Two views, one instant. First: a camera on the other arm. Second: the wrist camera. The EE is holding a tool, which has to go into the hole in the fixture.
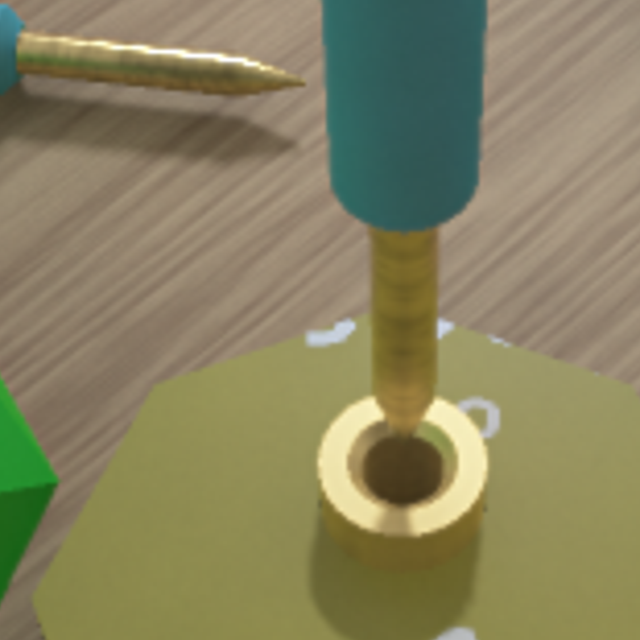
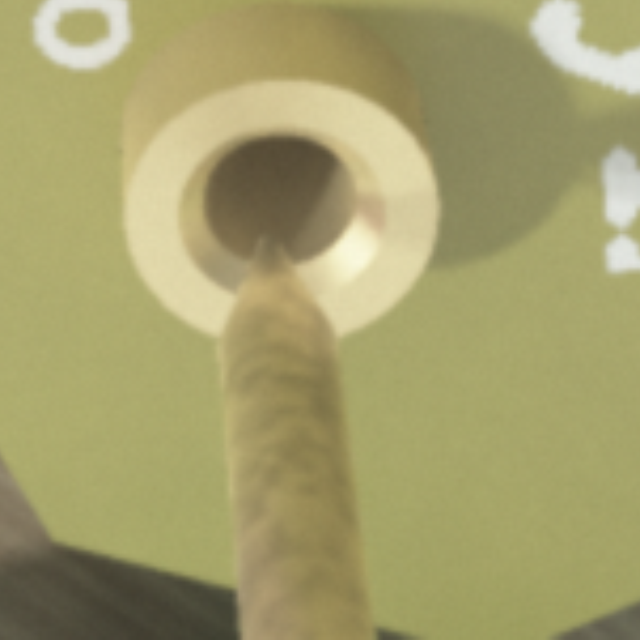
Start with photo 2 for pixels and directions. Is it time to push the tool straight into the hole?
No. Move the tool 0.7 mm right. Then slide it straight in.
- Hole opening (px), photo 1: (402, 462)
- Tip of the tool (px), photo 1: (404, 441)
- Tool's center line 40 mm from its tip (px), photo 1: (404, 109)
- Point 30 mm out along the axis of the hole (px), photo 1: (402, 233)
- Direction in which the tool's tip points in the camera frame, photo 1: [-0.04, 0.54, 0.84]
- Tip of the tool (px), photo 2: (267, 241)
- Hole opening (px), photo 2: (281, 215)
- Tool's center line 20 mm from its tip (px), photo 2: (300, 554)
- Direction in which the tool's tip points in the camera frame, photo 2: [0.00, -0.37, 0.93]
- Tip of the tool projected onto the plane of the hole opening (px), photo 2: (265, 214)
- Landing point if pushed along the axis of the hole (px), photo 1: (404, 454)
